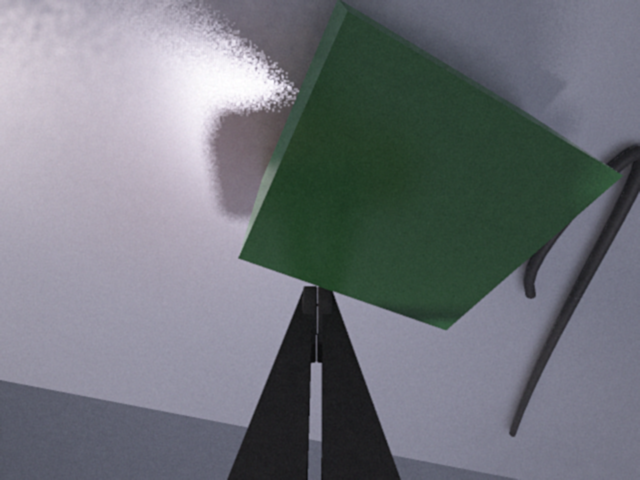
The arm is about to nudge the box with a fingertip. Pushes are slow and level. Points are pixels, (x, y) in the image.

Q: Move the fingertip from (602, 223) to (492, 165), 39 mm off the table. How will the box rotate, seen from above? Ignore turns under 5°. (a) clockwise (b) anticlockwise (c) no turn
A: b
